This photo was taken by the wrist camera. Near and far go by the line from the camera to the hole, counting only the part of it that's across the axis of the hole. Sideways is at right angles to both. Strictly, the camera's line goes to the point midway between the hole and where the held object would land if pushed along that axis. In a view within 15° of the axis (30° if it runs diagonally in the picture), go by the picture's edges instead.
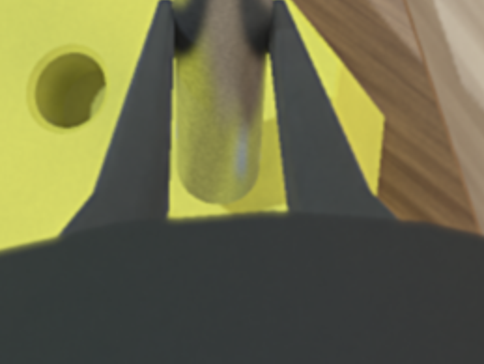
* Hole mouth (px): (67, 88)
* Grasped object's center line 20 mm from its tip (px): (220, 96)
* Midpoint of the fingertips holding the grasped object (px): (221, 23)
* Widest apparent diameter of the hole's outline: 79 px
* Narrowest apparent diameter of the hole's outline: 69 px
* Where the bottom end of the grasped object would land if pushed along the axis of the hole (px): (225, 170)

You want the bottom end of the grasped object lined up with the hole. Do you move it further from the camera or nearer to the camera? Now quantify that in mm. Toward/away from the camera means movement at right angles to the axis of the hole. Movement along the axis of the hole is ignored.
30 mm further

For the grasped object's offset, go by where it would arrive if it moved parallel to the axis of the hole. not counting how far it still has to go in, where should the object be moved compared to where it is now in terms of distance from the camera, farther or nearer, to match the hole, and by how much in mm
farther, 30 mm

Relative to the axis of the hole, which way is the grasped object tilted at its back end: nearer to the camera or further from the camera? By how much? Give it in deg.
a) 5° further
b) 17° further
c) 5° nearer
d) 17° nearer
c

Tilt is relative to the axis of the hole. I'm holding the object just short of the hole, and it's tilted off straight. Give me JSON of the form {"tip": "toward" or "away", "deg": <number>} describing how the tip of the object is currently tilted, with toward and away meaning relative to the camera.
{"tip": "away", "deg": 5}

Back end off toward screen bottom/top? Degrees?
Toward screen top, 24°

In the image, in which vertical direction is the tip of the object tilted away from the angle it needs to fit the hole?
Down
